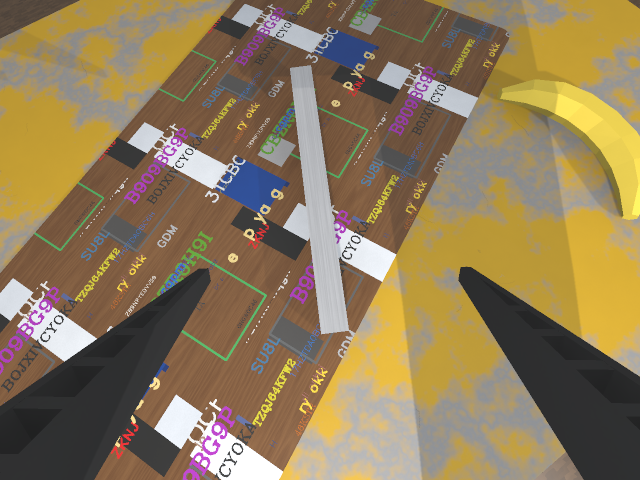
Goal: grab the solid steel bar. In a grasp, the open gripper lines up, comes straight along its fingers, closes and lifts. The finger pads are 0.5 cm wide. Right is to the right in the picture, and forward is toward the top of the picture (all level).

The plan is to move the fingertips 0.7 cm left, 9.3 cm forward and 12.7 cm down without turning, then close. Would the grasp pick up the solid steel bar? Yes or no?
Yes
